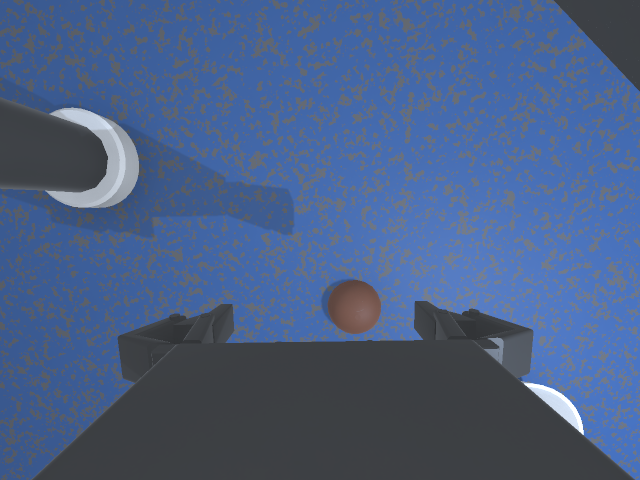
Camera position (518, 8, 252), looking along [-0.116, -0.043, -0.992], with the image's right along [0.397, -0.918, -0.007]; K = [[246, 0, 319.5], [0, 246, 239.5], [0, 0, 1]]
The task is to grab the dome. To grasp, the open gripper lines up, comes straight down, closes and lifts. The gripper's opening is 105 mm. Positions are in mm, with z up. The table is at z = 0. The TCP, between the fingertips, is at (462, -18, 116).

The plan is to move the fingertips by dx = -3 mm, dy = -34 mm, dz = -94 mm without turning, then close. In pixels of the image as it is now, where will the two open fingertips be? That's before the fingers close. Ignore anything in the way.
(299, 291) and (408, 289)

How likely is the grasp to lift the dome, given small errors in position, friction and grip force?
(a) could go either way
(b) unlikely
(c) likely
b

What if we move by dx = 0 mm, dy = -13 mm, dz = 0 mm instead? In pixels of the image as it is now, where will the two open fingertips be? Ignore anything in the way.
(253, 326) and (433, 323)

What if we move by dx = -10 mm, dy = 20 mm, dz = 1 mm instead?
(193, 320) and (375, 317)

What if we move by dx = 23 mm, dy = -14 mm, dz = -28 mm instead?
(279, 278) and (432, 275)

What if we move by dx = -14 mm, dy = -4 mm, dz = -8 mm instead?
(235, 333) and (404, 331)

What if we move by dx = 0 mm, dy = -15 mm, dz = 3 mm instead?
(256, 330) and (440, 327)

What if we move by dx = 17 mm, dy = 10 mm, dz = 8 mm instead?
(220, 290) and (416, 286)

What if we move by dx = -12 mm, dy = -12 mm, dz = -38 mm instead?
(260, 315) and (401, 313)
